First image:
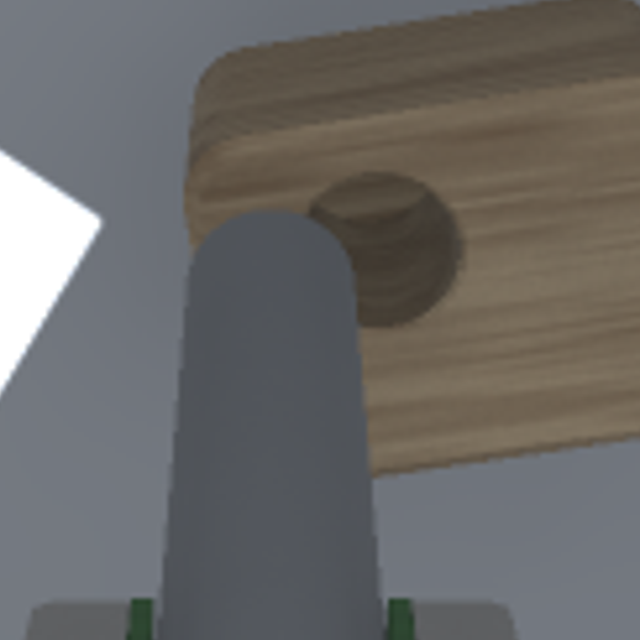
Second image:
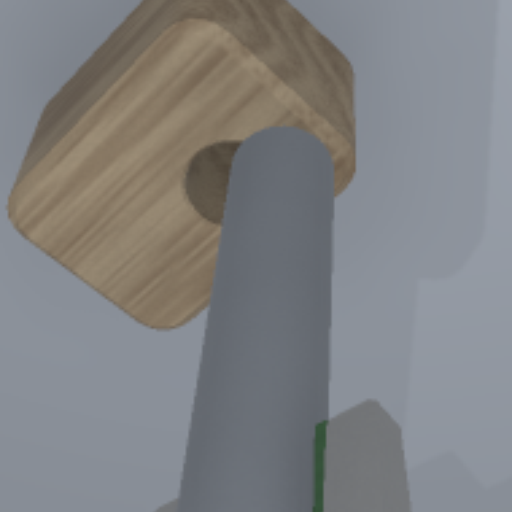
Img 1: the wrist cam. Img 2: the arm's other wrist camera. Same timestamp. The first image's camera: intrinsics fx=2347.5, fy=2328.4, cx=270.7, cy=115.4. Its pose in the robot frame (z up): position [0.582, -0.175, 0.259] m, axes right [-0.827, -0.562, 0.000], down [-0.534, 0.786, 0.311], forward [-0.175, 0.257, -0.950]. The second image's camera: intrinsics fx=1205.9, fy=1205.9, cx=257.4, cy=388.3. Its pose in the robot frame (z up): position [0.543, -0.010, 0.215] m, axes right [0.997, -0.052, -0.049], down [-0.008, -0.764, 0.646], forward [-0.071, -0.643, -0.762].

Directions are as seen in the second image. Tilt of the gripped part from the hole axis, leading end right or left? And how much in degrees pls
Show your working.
Leading end at (282, 173)
50 mm back along its center line: (264, 375)
If it were straight, that would be at (269, 380)
The difference has a component of 5.5 px left
At about 8.16 px/mm, that's 5.5 / 8.16 = 0.7 mm
Its back end leans asin(0.7 / 50) = 1° that way, so its leading end points right
Answer: right, 1°

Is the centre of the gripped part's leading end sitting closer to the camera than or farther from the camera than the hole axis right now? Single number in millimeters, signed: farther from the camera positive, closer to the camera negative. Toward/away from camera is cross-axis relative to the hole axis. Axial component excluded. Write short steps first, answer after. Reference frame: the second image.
The second image: leading end at (282, 173), hole at (234, 187)
The first image: leading end at (270, 286), hole at (378, 254)
Let g be the gap along the axis, d the offset away from the second image's camera, and s the offset to the right in the second image
s ≈ 7.4 mm
In the second image it looks -3.2 mm out along the axis: 0.52 g + 0.86 d - 0.03 s = -3.2
In the first image it looks 1.9 mm out along the axis: 0.37 g - 0.61 d - 0.7 s = 1.9
Solving: g = 6.7 mm, d = -7.5 mm
Answer: -7.5

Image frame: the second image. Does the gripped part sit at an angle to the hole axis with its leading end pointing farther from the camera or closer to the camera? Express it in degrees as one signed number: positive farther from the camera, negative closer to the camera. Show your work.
If it were straight, the gripped part would be seen about 30° from end-on
It's seen about 29° from end-on
Its back end leans 30 - 29 = 1° closer to the camera, so its leading end points farther from the camera
Answer: +1

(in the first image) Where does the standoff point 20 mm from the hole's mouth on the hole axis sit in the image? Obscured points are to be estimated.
(388, 335)

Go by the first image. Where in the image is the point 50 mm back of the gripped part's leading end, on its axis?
(270, 550)

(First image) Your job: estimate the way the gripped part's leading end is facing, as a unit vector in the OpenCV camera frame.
[0.00, -0.33, 0.94]

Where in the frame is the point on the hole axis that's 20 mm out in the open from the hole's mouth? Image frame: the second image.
(225, 256)

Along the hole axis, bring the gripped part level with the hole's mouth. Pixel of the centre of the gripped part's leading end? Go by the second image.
(284, 151)

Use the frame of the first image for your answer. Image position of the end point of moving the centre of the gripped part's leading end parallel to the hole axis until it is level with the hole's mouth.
(270, 260)
